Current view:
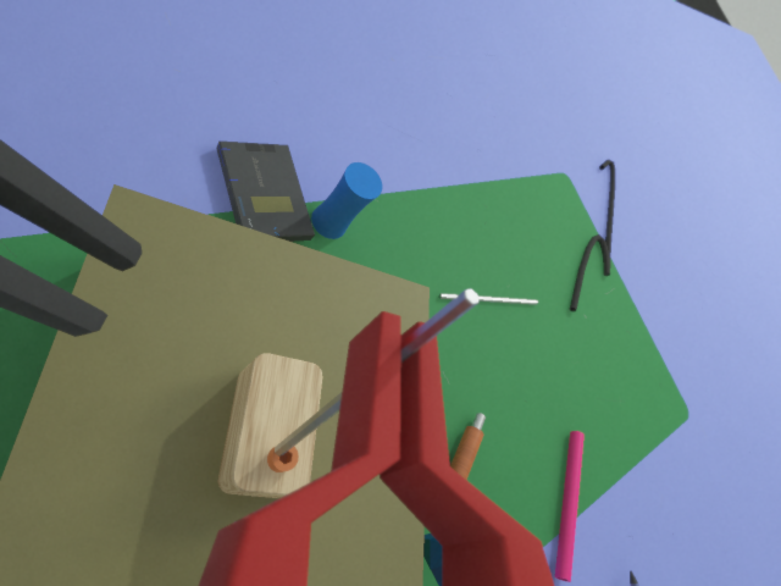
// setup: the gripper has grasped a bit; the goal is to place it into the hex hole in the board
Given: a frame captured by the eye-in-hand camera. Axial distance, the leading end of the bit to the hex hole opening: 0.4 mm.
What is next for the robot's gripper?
Swing the bit's tail end 9 deg down in the image and 7 deg closer to the camera, pivoting on its tip. Shift the bit 2.2 mm down in the image and 1.5 mm farther from the camera. Then slide it straight in.
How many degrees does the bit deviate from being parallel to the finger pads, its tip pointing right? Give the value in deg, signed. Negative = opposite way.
-4
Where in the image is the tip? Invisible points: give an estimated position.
[279, 450]
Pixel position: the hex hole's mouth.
[285, 457]
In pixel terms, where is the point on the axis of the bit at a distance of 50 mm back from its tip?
[370, 377]
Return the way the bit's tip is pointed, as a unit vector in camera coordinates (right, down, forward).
[-0.54, 0.52, 0.66]
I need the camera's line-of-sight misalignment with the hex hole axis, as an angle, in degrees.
19 deg
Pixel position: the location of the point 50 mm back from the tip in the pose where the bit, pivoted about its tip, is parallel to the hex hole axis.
[359, 422]
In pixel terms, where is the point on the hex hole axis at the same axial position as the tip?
[286, 456]
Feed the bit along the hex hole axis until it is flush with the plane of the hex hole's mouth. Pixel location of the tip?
[278, 450]
